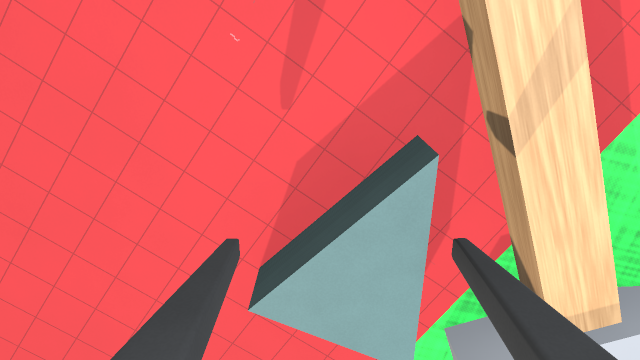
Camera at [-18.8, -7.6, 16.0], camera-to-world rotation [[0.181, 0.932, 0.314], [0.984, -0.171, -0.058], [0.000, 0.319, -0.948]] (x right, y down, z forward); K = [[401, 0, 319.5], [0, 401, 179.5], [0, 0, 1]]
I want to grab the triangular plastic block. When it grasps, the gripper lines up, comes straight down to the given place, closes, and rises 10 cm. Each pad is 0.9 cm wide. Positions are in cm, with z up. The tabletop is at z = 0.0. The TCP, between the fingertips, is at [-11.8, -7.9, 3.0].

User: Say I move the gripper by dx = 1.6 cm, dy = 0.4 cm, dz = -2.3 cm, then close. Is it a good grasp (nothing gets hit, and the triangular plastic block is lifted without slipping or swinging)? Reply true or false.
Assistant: true
